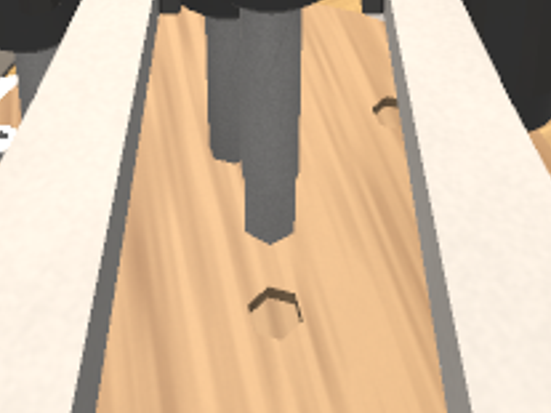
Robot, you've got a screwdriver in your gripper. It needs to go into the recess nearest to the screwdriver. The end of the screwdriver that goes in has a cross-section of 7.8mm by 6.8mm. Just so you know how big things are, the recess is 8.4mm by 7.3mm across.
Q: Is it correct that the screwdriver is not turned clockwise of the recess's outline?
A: No
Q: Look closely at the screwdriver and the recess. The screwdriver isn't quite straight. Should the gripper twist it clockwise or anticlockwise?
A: anticlockwise
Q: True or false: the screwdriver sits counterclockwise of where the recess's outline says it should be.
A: False.
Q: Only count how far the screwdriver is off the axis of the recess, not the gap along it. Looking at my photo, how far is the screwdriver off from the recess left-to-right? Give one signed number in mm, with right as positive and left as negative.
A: -0.7 mm
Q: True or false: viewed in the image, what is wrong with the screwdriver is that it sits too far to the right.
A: False
